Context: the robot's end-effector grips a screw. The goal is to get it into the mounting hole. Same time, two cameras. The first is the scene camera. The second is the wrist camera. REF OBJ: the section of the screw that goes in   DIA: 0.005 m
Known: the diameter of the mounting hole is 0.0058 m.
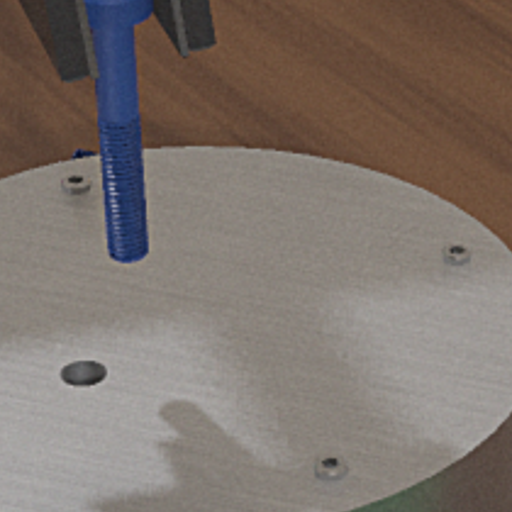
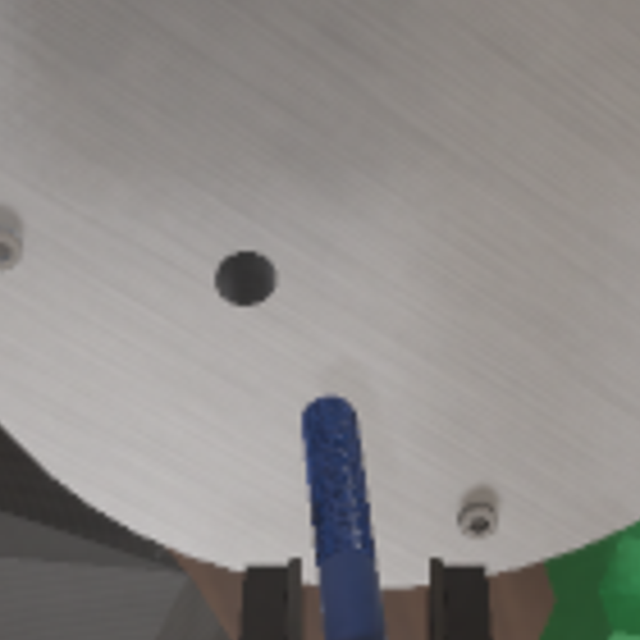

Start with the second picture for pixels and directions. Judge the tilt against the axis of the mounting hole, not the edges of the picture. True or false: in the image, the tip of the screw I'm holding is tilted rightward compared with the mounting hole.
True

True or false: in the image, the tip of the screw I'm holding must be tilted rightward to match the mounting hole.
False

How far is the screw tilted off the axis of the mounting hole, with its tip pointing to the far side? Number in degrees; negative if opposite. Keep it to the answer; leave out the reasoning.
-4

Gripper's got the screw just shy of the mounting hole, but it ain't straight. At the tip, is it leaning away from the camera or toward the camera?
Toward

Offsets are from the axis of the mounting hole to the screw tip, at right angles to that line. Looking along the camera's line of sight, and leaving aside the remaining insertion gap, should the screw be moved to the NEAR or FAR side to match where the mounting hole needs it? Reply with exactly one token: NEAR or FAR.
NEAR

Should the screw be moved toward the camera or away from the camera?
toward the camera

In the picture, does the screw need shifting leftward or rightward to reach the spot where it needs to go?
It needs shifting leftward.
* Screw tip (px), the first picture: (128, 252)
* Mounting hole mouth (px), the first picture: (83, 373)
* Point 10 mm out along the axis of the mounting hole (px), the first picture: (79, 306)
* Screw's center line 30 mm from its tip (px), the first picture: (113, 39)
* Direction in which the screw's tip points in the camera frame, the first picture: [-0.07, 0.81, 0.58]
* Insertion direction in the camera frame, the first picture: [-0.07, 0.85, 0.52]
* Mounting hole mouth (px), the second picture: (245, 279)
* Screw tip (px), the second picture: (328, 417)
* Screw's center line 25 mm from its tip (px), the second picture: (352, 614)
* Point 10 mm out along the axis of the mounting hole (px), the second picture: (254, 335)
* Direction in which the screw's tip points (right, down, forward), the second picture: [-0.09, -0.68, 0.73]
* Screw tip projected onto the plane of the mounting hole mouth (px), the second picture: (307, 305)
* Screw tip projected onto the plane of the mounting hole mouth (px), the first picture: (134, 379)
